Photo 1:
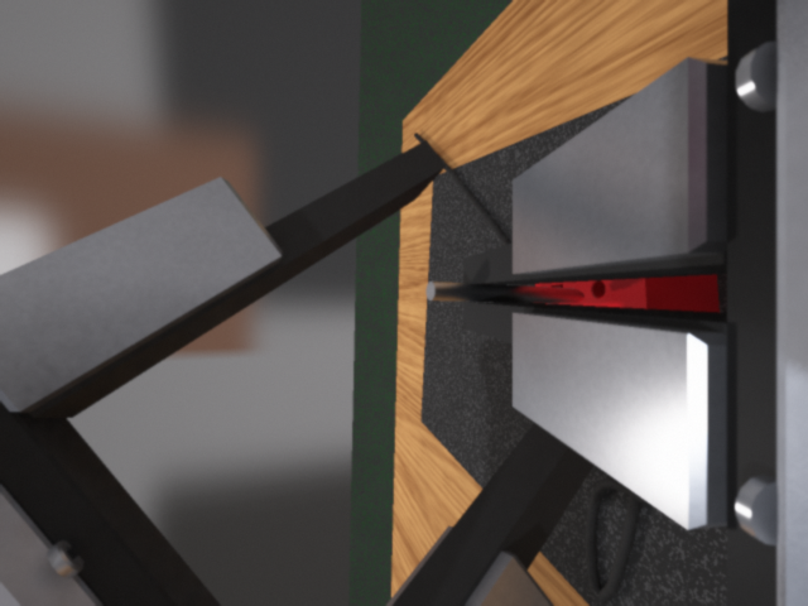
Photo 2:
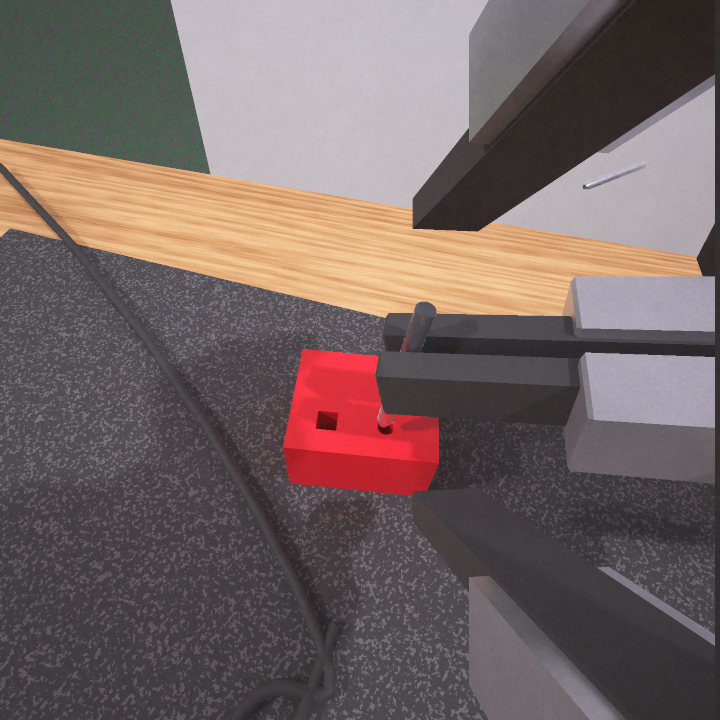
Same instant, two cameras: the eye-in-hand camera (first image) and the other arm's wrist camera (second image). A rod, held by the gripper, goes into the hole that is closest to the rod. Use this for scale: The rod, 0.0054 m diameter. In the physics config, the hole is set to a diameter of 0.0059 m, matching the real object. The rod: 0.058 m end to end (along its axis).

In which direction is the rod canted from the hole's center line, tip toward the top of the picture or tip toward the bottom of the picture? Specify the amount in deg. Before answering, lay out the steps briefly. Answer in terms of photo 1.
Tip at (580, 296)
50 mm back along its center line: (455, 291)
If it were straight, that would be at (448, 294)
The difference has a component of 2.9 px toward the top of the picture
At about 3.39 px/mm, that's 2.9 / 3.39 = 0.9 mm
Its rear end leans asin(0.9 / 50) = 1° that way, so its tip points toward the bottom of the picture
Answer: 1° down
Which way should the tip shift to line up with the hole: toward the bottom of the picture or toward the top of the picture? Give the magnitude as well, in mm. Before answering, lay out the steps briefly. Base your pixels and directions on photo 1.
Tip at (580, 296), hole at (598, 289)
Gap along the axis ≈ 6.4 mm
Pushed straight in, it lands at (595, 296)
Its miss has a component of 7.2 px toward the bottom of the picture
Scale that way ≈ 2.88 px/mm
Offset = 7.2 / 2.88 = 2.5 mm
Answer: 2.5 mm up
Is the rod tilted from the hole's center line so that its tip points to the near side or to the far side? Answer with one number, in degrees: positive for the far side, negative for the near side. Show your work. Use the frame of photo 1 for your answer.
If it were straight, the rod would be seen about 48° from end-on
It's seen about 42° from end-on
Its rear end leans 48 - 42 = 6° to the near side, so its tip points to the far side
Answer: 6
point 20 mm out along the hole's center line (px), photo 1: (550, 288)
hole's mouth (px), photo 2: (386, 426)
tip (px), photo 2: (383, 423)
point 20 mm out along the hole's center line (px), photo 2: (391, 397)
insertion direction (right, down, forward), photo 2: [-0.05, 0.59, 0.81]
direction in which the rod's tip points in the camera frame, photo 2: [-0.14, 0.58, 0.80]
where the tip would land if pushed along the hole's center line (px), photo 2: (381, 432)
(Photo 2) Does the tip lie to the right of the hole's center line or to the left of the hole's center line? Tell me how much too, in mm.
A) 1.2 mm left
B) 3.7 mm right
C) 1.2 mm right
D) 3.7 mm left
A
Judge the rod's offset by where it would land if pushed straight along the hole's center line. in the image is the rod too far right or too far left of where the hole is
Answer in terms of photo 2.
too far left
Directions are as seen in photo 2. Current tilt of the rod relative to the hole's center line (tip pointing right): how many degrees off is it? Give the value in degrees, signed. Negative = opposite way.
-5
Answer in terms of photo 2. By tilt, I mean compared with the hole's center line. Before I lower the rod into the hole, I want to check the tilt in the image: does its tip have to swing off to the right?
Yes
